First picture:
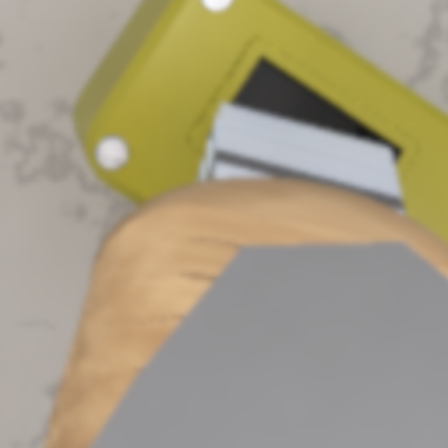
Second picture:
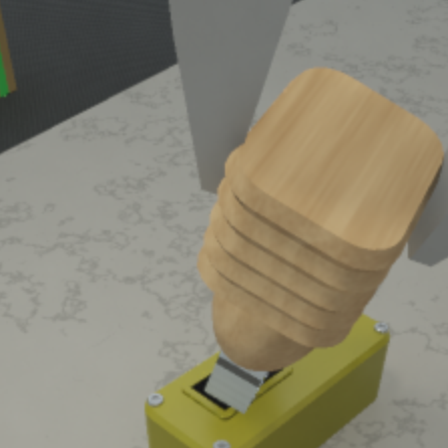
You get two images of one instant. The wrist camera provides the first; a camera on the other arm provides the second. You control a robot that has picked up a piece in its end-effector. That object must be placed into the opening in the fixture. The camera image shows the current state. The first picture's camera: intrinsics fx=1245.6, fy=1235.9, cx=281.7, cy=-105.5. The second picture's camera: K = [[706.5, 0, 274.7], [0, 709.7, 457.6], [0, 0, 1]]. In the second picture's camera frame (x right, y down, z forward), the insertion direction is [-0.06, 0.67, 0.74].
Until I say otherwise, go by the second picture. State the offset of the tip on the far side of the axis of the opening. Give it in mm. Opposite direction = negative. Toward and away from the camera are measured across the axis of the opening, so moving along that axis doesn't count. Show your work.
The second picture: tip at (242, 373), opening at (238, 377)
The first picture: tip at (292, 163), opening at (307, 144)
Let g be the gap along the axis, d the offset away from the second picture's camera, and s the offset to the right in the second picture
s ≈ 1.4 mm
In the second picture it looks 1.4 mm out along the axis: 0.75 g + 0.66 d = 1.4
In the first picture it looks 4.0 mm across the axis (down is positive): -0.69 d + 0.72 s = 4.0
Solving: g = 5.7 mm, d = -4.3 mm
Final answer: -4.3
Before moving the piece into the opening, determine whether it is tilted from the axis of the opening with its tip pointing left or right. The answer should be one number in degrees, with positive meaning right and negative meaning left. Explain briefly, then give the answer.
Tip at (242, 373)
50 mm back along its center line: (287, 279)
If it were straight, that would be at (245, 245)
The difference has a component of 41.8 px right
At about 3.42 px/mm, that's 41.8 / 3.42 = 12.2 mm
Its back end leans asin(12.2 / 50) = 14° that way, so its tip points left
Final answer: -14
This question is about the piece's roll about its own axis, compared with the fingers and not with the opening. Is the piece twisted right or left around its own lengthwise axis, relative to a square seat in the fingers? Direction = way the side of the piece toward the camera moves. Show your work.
Across its tip, its midline runs from (224, 363) to (260, 384)
Square in the fingers, that would run from (222, 368) to (262, 379)
So it's rolled about 18° left
Final answer: left
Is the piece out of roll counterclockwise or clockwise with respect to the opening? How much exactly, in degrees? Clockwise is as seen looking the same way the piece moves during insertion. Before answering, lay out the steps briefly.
Across its tip, its midline runs from (224, 363) to (260, 384)
Matched to the opening, that would run from (228, 359) to (256, 388)
So it's rolled about 19° counterclockwise
Final answer: 19 deg counterclockwise
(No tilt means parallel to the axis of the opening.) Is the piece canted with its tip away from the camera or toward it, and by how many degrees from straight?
Tip away from the camera, 15°
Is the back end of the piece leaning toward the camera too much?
Yes
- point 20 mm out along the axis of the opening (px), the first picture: (339, 166)
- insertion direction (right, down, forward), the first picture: [-0.23, 0.02, 0.97]
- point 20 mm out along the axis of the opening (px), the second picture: (239, 332)
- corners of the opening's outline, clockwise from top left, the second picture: (189, 387), (250, 347), (285, 368), (224, 411)
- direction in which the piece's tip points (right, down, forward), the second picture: [-0.30, 0.44, 0.85]
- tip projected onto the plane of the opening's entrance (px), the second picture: (242, 385)
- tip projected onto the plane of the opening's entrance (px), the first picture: (284, 156)
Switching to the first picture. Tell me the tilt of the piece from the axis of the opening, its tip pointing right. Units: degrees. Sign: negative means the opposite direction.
12
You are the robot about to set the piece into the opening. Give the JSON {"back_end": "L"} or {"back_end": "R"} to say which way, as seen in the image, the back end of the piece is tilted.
{"back_end": "L"}
